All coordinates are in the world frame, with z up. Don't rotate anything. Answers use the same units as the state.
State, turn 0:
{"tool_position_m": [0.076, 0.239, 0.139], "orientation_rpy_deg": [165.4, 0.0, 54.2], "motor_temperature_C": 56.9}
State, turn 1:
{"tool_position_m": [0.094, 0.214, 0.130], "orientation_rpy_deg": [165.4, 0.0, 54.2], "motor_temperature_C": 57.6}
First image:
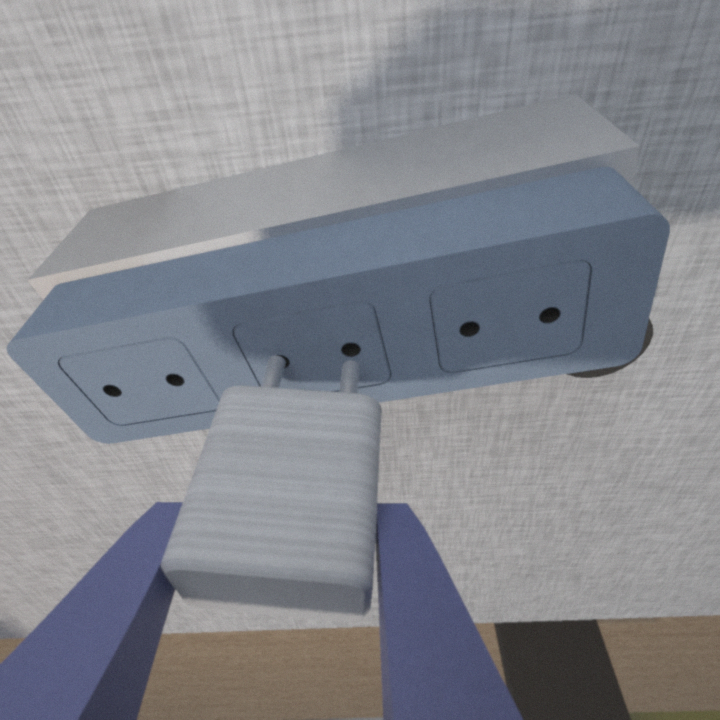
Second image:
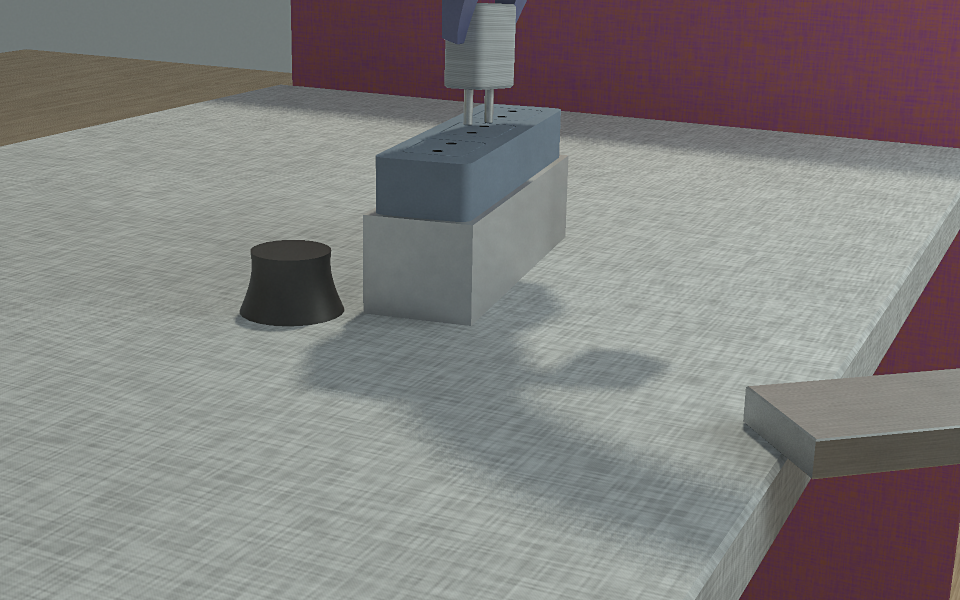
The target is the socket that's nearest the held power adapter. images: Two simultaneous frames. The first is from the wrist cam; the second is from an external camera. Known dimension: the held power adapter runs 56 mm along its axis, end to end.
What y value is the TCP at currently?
0.214 m
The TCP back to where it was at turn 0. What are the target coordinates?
[0.076, 0.239, 0.139]
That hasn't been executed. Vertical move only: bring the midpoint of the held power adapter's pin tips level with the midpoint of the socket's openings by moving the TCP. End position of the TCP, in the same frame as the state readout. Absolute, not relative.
[0.094, 0.214, 0.127]
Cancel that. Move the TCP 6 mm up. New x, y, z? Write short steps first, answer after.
Now at [0.094, 0.214, 0.130]
Move by [0.000, 0.000, 0.006]
x: 0.094 + 0.000 = 0.094
y: 0.214 + 0.000 = 0.214
z: 0.130 + 0.006 = 0.136
Answer: [0.094, 0.214, 0.136]
